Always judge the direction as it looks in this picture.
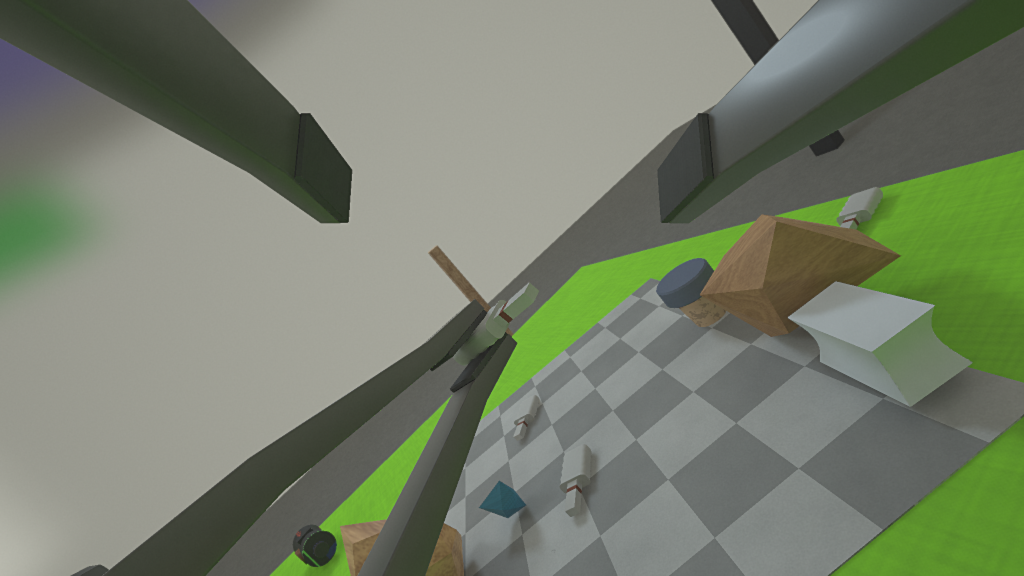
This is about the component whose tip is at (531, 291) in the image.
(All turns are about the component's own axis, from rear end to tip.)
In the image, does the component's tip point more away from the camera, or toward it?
Toward
